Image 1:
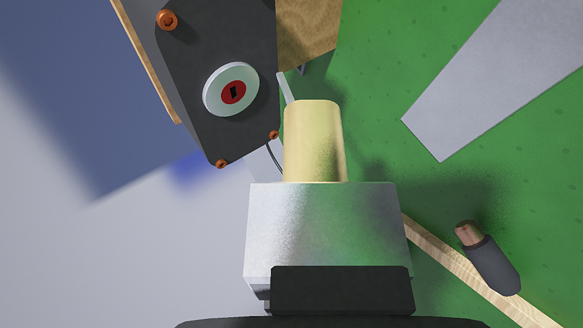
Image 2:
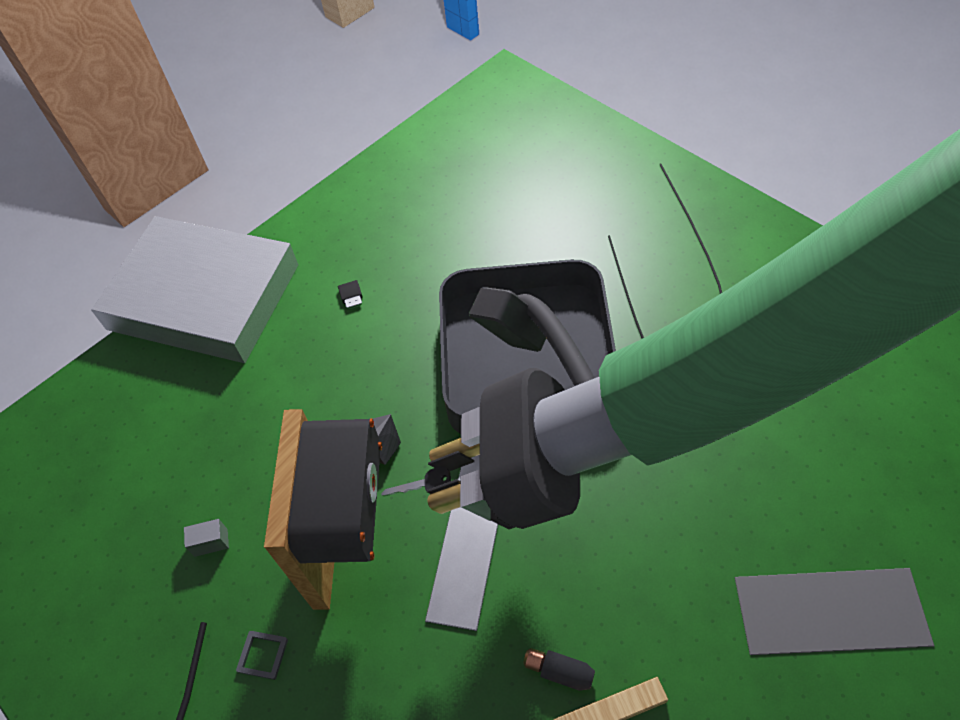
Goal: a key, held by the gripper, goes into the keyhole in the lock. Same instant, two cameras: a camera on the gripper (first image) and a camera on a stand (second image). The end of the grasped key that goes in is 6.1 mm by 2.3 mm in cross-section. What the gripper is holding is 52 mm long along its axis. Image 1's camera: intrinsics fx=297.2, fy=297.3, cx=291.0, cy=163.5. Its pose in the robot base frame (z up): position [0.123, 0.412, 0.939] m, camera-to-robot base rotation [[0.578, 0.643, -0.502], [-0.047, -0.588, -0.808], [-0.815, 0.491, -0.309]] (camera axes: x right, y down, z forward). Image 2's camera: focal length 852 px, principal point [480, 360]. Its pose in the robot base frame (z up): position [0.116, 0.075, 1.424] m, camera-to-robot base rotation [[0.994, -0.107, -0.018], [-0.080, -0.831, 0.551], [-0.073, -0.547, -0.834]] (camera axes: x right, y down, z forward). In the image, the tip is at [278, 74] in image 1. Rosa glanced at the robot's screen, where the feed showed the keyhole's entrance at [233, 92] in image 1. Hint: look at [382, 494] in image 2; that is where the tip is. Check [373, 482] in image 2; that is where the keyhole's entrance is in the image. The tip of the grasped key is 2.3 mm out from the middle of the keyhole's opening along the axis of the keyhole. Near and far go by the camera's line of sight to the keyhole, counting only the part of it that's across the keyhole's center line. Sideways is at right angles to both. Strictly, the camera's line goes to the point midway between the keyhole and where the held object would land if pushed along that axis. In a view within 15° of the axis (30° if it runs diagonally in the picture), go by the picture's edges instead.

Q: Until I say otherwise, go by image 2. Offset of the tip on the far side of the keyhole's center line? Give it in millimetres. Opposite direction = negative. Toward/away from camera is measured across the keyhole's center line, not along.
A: 19.8

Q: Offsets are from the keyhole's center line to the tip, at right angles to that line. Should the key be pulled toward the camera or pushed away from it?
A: pulled

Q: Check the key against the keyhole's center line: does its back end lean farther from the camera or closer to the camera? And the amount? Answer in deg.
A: Closer, 16°

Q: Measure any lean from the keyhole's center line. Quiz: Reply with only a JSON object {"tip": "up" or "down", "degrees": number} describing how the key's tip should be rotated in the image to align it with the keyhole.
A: {"tip": "up", "degrees": 12}

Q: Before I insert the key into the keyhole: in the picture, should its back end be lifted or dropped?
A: Dropped

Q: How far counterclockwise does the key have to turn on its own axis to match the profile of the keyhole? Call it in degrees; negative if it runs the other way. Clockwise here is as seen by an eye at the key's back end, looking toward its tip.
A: 0
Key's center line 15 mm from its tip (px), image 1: [287, 96]
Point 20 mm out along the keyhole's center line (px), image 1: [258, 122]
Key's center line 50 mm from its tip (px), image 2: [447, 478]
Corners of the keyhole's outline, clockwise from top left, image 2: [373, 477], [374, 479], [373, 487], [372, 486]
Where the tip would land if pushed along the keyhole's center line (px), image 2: [379, 494]
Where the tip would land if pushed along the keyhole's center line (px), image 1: [275, 71]
